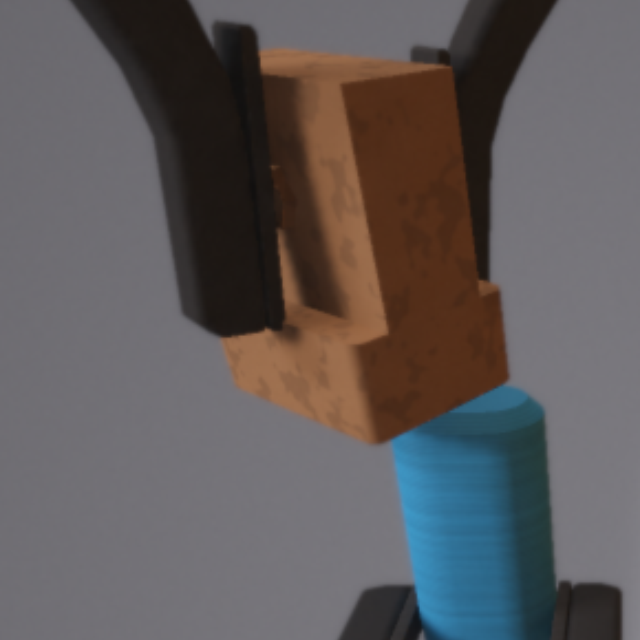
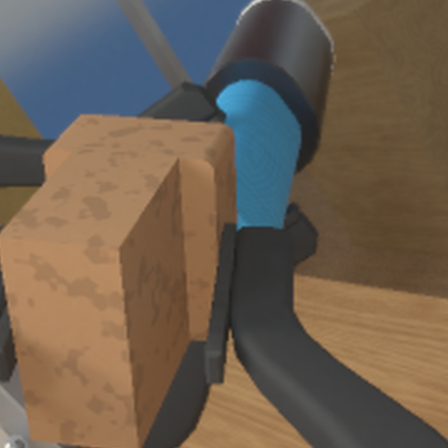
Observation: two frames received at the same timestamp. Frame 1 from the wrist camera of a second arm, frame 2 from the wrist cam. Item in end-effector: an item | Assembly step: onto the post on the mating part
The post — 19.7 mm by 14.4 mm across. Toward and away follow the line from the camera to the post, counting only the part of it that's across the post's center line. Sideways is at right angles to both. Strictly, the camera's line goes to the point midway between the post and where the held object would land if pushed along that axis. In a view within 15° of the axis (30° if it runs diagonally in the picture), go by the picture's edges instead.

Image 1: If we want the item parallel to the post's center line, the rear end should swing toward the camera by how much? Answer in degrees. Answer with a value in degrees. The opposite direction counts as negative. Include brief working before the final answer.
If it were straight, the item would be seen about 73° from end-on
It's seen about 67° from end-on
Its rear end leans 73 - 67 = 6° toward the camera, so its leading end points away from the camera
Answer: -6
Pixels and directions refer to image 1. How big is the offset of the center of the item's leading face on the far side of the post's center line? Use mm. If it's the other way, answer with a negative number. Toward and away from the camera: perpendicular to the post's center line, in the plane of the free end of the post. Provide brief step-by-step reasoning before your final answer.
Image 1: leading end at (373, 383), post at (465, 398)
Image 2: leading end at (161, 208), post at (211, 261)
Let g be the gap along the axis, d the offset away from image 1's camera, and s the offset to the right in image 1
s ≈ -10.8 mm
In image 1 it looks 2.6 mm out along the axis: 0.95 g + 0.32 d + 0.02 s = 2.6
In image 2 it looks -4.8 mm out along the axis: 0.49 g - 0.82 d + 0.3 s = -4.8
Solving: g = 1.9 mm, d = 3.1 mm
Answer: 3.1
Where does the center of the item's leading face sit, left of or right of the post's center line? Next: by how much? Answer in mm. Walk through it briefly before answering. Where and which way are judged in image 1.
Leading end at (373, 383), post at (465, 398)
Gap along the axis ≈ 2.0 mm
Pushed straight on, it lands at (376, 398)
Its miss has a component of 88.3 px left
Scale that way ≈ 8.15 px/mm
Offset = 88.3 / 8.15 = 10.8 mm
Answer: 10.8 mm left
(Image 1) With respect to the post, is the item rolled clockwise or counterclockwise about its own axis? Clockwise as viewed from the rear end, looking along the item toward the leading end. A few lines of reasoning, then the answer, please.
Across its leading end, its midline runs from (298, 415) to (439, 354)
Matched to the post, that would run from (351, 424) to (392, 348)
So it's rolled about 37° clockwise
Answer: clockwise
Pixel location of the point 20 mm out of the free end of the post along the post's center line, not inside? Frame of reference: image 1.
(445, 226)
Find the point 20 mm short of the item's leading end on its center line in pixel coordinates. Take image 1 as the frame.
(337, 212)
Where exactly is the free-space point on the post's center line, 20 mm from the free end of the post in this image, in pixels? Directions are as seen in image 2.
(186, 333)
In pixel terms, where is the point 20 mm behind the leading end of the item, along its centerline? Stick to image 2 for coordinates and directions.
(113, 283)
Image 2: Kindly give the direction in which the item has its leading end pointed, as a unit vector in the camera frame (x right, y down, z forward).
[0.17, -0.48, 0.86]
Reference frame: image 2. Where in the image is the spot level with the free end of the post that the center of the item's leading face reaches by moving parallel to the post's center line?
(163, 202)
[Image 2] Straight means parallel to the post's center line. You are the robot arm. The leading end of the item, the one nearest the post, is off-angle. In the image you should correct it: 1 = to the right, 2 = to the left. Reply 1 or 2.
2
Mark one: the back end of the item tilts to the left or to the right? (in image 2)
left
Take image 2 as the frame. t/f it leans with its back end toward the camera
false
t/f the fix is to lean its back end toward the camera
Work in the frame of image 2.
true
